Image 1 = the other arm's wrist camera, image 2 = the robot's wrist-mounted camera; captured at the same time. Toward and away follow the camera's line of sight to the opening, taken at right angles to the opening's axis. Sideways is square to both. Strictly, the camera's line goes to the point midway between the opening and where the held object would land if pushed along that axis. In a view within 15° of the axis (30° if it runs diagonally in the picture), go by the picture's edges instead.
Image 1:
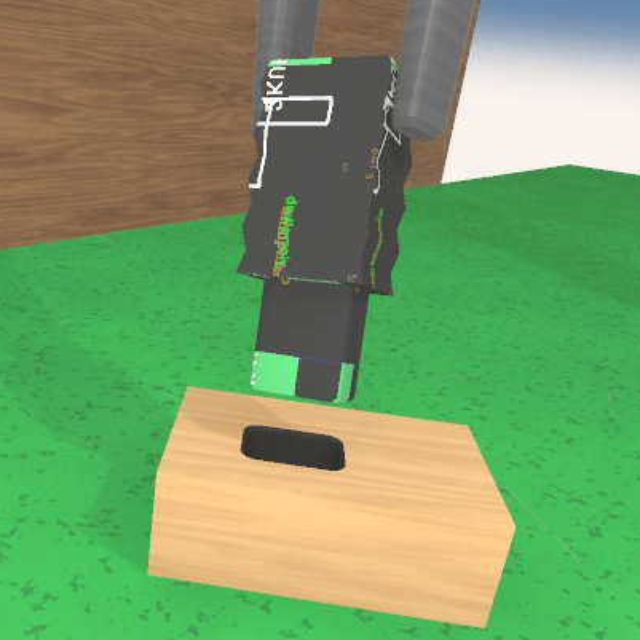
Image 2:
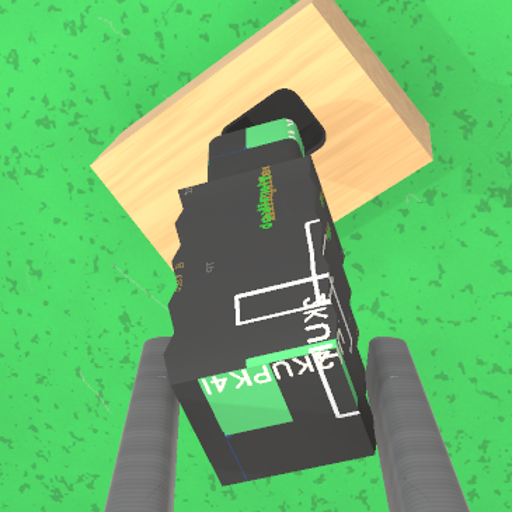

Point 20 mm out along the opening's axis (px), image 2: (259,167)
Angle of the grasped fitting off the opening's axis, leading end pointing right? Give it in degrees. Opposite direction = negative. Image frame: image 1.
1
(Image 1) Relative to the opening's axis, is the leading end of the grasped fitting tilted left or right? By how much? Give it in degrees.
Right, 1°
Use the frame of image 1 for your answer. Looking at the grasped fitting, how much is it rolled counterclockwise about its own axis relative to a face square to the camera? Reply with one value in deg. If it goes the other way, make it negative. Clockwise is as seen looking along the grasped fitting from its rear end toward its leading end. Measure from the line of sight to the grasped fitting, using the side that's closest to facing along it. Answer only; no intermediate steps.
-19
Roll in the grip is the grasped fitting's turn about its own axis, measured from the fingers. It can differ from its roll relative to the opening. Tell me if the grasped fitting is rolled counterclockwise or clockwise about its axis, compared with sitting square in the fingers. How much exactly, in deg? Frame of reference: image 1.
Counterclockwise, 18°
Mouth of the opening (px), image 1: (293,446)
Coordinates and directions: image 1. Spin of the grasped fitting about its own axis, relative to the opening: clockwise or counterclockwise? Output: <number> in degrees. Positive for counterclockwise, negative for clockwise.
-22
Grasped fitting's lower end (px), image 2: (258,151)
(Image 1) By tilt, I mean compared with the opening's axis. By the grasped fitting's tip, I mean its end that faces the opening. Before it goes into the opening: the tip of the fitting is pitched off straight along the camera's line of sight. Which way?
Toward the lens
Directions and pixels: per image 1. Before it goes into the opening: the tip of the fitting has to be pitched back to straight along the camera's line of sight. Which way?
Away from the lens
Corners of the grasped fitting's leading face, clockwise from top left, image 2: (208,138), (291,116), (307,164), (227,185)
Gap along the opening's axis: 15 mm
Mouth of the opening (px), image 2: (272,137)
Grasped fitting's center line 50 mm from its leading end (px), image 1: (332,175)
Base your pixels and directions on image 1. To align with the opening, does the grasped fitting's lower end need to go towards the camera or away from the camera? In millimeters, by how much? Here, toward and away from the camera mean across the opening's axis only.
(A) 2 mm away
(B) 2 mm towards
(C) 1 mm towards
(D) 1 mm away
A
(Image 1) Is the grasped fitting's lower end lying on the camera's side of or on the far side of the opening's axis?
Camera's side
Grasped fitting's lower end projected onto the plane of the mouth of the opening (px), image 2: (268,130)
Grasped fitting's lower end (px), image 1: (302,394)
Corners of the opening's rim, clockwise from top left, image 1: (248,425), (338,438), (342,470), (243,455)
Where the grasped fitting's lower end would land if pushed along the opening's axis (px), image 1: (292,450)
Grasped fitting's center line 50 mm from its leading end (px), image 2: (268,315)
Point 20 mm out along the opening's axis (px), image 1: (305,369)
